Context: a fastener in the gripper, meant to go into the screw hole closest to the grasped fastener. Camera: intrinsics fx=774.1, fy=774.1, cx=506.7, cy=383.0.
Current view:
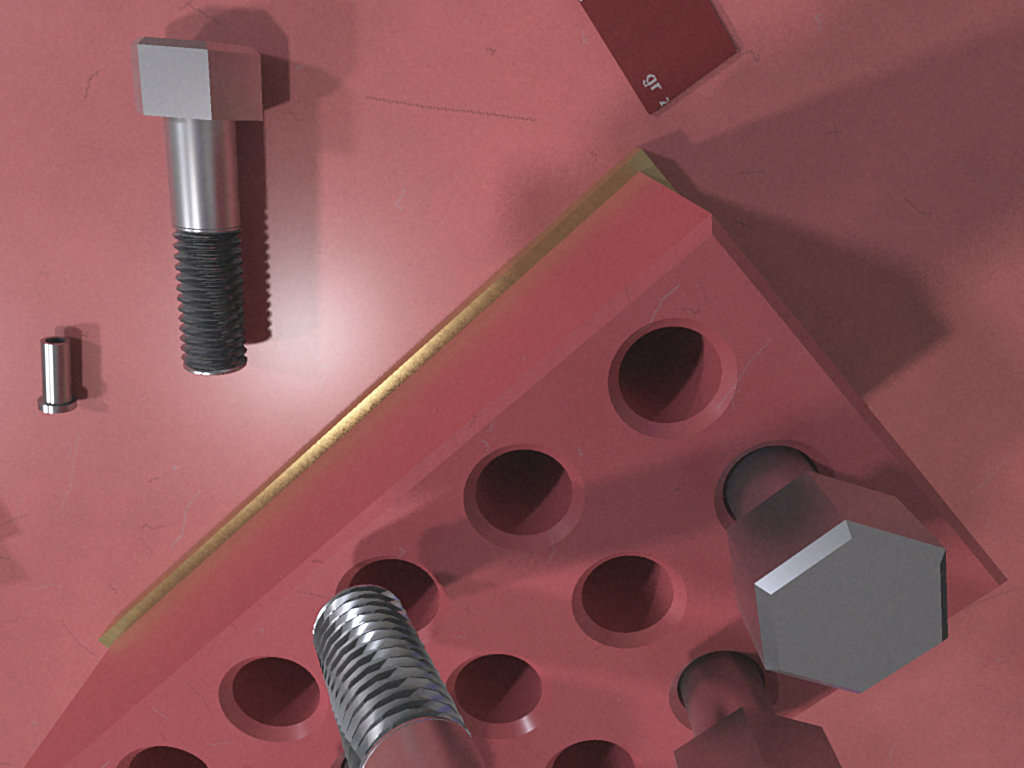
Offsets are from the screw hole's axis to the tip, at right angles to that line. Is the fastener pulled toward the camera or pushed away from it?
pulled

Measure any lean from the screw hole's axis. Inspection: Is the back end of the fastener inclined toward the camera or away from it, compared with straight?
The back end is inclined 11° toward the camera.

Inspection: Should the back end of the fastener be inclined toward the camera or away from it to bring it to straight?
The back end should be inclined 11° away from the camera.

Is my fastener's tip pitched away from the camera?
Yes.

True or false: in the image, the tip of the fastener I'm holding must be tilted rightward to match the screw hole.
True

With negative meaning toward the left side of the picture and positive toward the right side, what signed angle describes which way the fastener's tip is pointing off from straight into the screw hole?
-20°

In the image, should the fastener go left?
No
